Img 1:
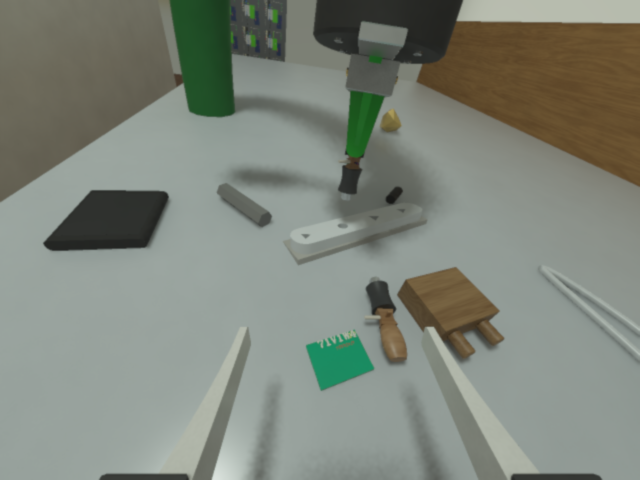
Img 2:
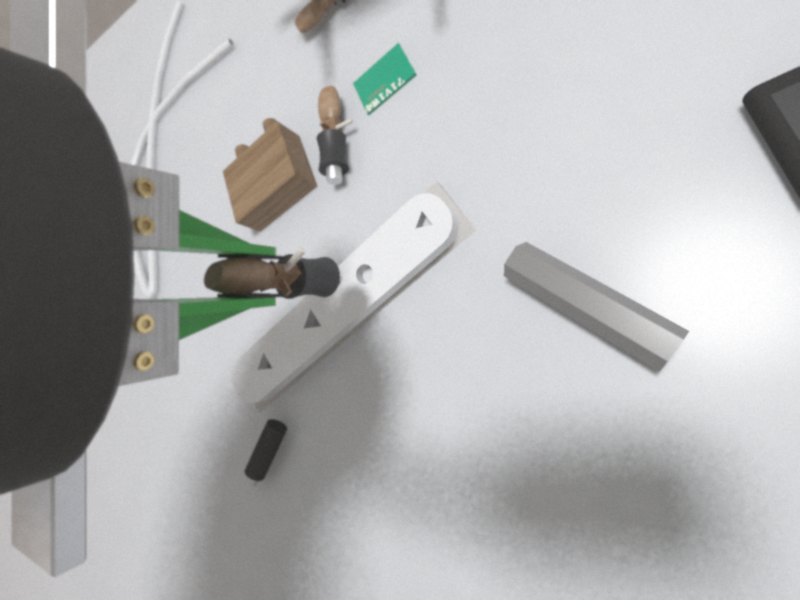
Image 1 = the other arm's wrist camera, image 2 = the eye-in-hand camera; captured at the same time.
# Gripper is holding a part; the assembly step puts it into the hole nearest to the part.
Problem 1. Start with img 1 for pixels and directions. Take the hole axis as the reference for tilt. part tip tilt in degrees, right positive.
-6
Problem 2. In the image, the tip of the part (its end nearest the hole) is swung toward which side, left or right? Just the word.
left
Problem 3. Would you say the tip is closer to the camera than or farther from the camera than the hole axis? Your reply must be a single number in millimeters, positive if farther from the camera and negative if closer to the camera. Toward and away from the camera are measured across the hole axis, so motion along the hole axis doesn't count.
2.7
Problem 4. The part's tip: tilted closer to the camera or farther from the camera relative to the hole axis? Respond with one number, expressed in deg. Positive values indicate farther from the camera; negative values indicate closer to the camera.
-2
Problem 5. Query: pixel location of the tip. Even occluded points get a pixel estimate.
[345, 198]
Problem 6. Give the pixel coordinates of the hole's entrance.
[342, 225]
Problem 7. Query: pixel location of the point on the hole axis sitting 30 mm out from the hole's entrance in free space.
[346, 192]
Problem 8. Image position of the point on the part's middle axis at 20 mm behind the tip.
[350, 174]
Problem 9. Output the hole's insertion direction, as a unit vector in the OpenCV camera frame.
[-0.04, 0.84, 0.53]
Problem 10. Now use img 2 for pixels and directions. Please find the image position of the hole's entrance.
[364, 274]
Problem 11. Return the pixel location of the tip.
[335, 277]
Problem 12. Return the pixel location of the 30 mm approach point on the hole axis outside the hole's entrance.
[326, 269]
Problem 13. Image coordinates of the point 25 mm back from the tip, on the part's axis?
[289, 276]
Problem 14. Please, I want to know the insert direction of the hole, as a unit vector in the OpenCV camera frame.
[0.40, 0.03, 0.91]
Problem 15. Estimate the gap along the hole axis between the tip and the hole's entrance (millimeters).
24.1
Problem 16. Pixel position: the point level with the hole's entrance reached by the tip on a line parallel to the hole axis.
[364, 279]
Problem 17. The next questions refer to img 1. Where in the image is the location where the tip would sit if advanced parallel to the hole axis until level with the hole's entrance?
[342, 224]
